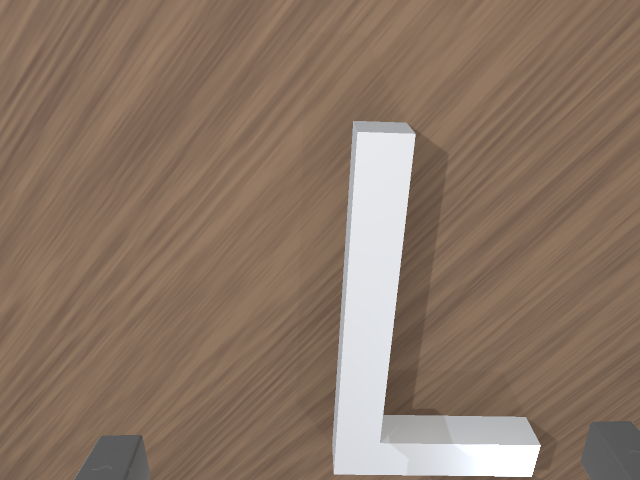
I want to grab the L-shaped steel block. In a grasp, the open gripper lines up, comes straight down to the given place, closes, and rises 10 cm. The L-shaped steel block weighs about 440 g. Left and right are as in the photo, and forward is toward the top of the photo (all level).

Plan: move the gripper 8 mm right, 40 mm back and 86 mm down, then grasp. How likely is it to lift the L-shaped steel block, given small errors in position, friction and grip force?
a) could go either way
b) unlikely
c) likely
c

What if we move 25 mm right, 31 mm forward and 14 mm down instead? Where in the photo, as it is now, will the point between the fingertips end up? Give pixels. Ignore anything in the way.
(485, 283)

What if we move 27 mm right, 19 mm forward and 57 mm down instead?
(440, 247)

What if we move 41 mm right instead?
(563, 446)

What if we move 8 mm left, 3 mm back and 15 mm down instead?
(324, 409)
